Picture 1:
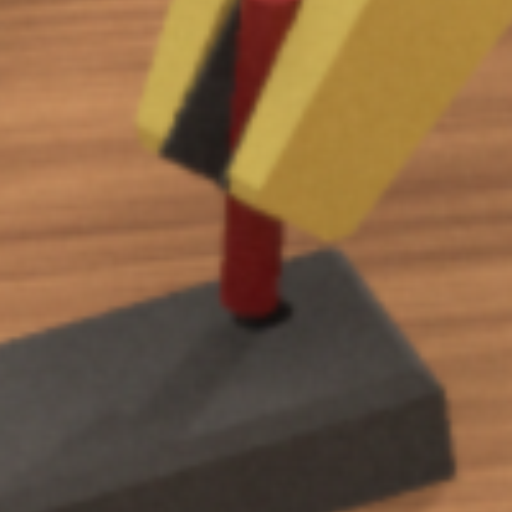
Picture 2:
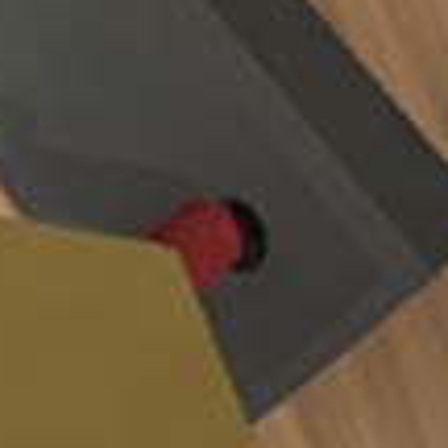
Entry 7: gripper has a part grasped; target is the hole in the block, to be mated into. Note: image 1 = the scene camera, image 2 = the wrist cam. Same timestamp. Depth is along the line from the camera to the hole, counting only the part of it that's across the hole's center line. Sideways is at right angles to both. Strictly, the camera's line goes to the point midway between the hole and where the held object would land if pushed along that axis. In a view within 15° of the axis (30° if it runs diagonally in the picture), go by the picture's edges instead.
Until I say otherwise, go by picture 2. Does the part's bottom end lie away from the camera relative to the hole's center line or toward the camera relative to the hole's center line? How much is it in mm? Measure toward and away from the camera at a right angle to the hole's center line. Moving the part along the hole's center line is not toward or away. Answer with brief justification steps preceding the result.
Picture 2: tip at (207, 232), hole at (234, 235)
Picture 1: tip at (248, 298), hole at (262, 313)
Let g be the gap along the axis, d the offset away from picture 2's camera, and s the offset downward in picture 2
s ≈ -0.9 mm
In picture 2 it looks 1.3 mm out along the axis: 0.67 g + 0.74 d + 0.01 s = 1.3
In picture 1 it looks 1.4 mm out along the axis: 0.85 g - 0.53 d + 0.03 s = 1.4
Solving: g = 1.8 mm, d = 0.2 mm
Answer: away, 0.2 mm
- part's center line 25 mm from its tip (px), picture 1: (269, 38)
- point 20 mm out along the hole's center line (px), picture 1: (229, 99)
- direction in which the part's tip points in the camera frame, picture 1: [-0.13, 0.80, 0.59]
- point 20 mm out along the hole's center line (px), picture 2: (1, 360)
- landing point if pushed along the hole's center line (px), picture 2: (225, 222)
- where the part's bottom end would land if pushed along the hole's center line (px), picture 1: (251, 316)
